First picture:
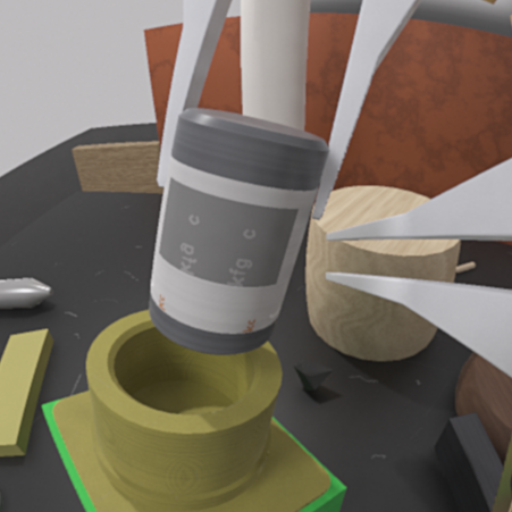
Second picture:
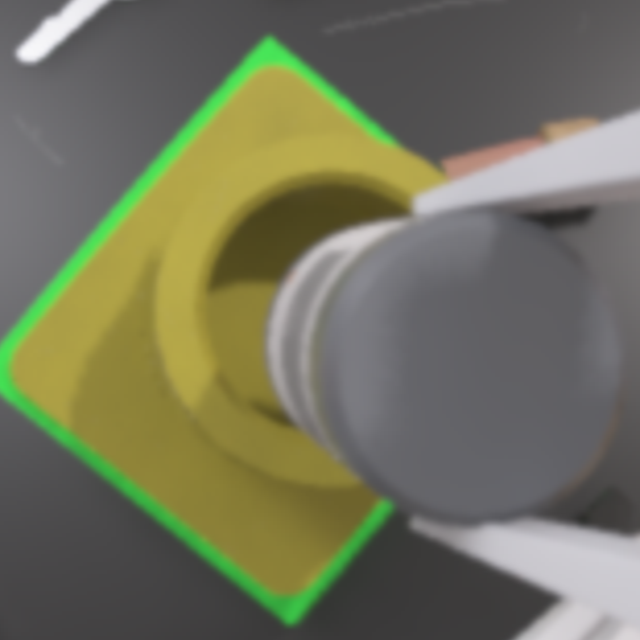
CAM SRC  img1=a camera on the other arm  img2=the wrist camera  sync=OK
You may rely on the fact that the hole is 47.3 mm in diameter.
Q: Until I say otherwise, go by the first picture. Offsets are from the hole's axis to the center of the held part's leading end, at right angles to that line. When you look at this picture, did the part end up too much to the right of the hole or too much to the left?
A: right

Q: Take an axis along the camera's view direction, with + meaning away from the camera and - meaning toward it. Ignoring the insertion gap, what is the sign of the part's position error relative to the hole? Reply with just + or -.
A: +

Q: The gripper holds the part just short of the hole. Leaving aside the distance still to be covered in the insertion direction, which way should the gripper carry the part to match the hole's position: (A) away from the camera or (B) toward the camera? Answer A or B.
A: B

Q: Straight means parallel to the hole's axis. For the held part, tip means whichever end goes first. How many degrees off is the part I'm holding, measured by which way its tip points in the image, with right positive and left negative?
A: -4°
